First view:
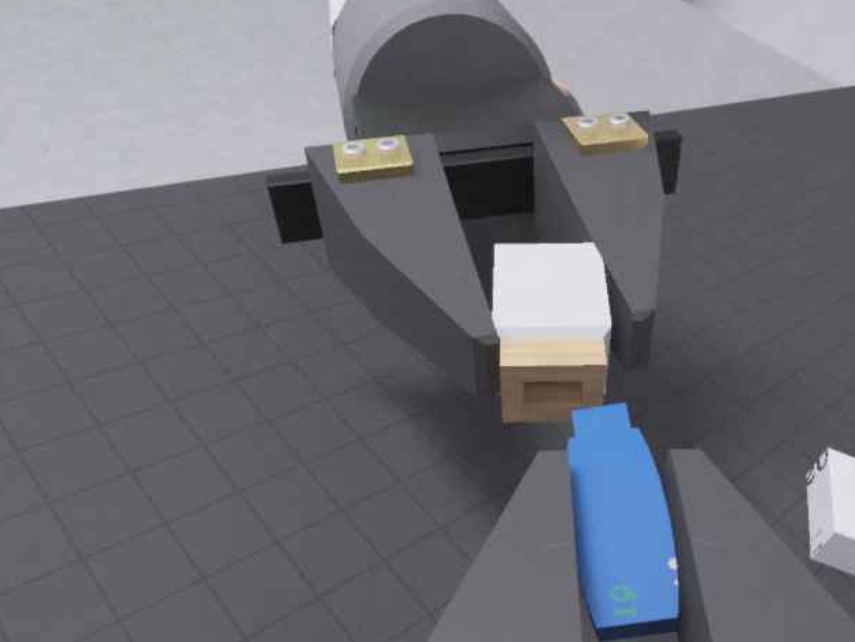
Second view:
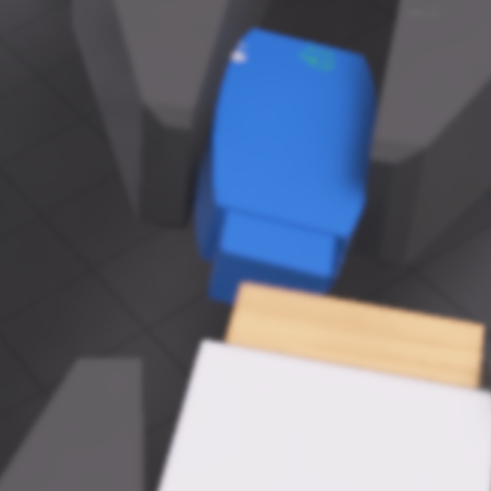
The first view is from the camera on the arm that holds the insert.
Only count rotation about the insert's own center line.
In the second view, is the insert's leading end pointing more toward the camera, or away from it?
Toward
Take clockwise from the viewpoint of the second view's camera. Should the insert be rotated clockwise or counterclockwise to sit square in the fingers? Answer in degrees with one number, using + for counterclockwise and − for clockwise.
8
